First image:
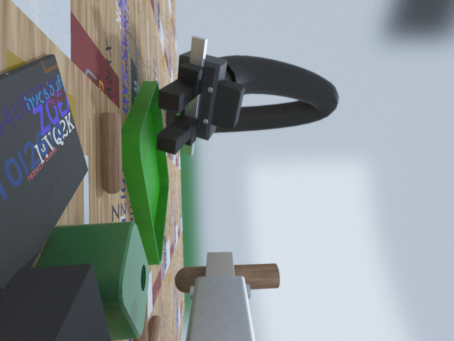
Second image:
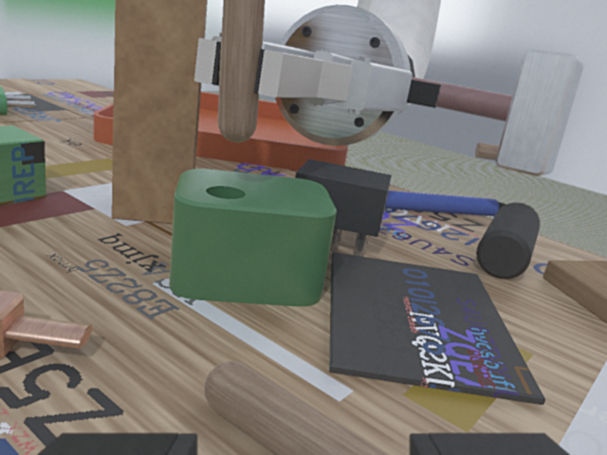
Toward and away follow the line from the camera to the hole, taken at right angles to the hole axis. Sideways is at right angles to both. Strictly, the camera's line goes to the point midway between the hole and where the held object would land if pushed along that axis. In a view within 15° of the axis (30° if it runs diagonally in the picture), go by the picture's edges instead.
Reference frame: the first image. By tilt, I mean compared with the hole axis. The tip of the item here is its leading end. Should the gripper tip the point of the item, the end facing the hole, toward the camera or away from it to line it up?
Away from it

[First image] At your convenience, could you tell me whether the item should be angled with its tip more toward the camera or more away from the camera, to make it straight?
Away

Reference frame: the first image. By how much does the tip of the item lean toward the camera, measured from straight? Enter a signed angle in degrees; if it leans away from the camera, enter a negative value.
2°

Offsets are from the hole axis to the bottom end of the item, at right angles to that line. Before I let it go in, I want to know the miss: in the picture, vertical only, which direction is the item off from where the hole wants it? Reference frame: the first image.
Down

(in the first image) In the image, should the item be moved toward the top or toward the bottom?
Top

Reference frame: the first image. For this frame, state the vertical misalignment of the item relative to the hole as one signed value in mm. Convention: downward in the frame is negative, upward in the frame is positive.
-2.4 mm

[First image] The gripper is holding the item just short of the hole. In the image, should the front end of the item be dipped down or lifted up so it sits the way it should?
down

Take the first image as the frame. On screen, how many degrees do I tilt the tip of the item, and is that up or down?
2°, down

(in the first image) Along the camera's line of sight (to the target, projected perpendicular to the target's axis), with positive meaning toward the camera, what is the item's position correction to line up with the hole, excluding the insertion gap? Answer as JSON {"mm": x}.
{"mm": -3.3}

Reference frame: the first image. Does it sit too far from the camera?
No.

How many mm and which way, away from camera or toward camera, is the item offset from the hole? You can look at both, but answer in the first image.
3.3 mm toward the camera.
